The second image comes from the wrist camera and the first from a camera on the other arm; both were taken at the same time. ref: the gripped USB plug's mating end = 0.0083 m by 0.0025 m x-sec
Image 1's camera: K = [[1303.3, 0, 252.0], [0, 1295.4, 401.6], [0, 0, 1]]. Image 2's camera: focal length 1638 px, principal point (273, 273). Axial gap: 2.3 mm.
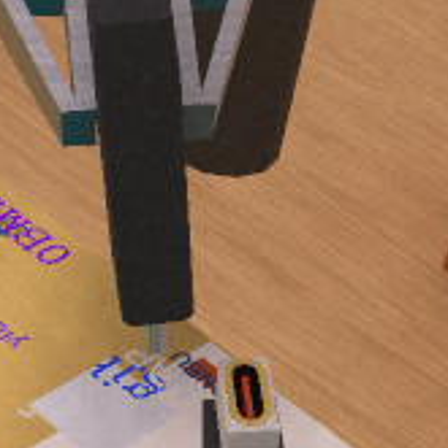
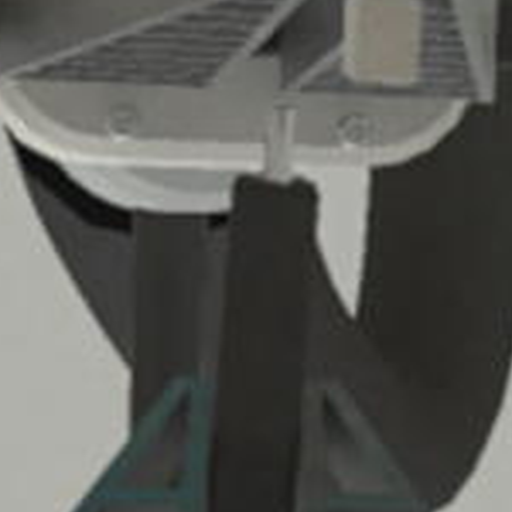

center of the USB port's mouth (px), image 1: (247, 391)
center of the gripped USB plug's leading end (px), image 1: (156, 332)
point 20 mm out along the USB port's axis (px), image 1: (254, 255)
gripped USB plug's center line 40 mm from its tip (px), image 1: (128, 11)
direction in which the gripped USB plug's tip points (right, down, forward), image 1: [0.01, 0.73, 0.68]
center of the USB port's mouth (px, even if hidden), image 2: (378, 79)
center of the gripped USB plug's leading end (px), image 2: (281, 105)
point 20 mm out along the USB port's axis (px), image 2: (368, 281)
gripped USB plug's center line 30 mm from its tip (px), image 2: (256, 424)
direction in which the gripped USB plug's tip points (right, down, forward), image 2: [0.08, -0.99, -0.12]
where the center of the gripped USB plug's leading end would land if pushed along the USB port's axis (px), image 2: (282, 80)
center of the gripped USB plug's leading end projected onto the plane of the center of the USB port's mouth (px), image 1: (156, 346)
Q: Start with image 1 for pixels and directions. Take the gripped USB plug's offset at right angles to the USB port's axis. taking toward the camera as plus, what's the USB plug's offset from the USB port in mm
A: -7 mm
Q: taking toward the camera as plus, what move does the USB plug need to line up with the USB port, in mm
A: +7 mm
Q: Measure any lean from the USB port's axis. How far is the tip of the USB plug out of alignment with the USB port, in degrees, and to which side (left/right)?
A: 3 degrees, right
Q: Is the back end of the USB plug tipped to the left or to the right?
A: left
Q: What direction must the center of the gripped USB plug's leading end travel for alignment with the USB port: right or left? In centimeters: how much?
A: right, 1.1 cm
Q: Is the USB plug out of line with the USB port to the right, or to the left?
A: left
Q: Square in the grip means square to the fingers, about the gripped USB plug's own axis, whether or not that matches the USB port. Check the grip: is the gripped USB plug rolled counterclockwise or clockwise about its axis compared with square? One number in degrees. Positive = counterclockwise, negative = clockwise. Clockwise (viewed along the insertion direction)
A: 0
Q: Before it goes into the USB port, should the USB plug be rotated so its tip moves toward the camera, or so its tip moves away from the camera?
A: It should be rotated so its tip moves away from the camera.
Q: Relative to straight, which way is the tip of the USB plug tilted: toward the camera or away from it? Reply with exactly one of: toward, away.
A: toward
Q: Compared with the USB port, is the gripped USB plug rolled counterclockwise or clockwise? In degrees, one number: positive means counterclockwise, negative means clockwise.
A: 3
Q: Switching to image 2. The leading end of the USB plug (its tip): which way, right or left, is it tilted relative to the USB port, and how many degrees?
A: Right, 2°
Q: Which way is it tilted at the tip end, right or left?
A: right
